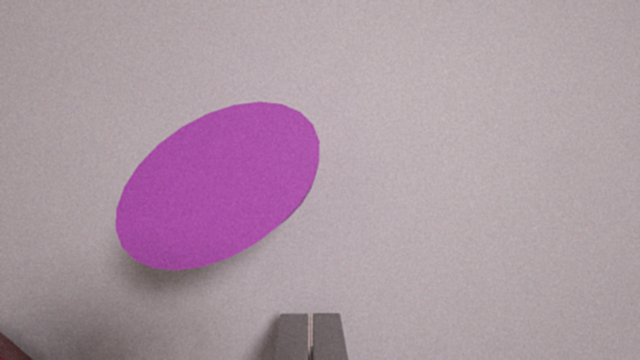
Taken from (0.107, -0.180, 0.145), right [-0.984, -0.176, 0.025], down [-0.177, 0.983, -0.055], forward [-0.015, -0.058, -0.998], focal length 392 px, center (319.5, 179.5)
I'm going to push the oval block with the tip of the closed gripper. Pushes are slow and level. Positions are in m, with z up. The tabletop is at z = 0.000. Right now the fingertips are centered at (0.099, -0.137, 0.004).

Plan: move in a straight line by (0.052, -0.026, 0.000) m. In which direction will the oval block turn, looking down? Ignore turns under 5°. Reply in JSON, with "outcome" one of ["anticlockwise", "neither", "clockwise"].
{"outcome": "clockwise"}
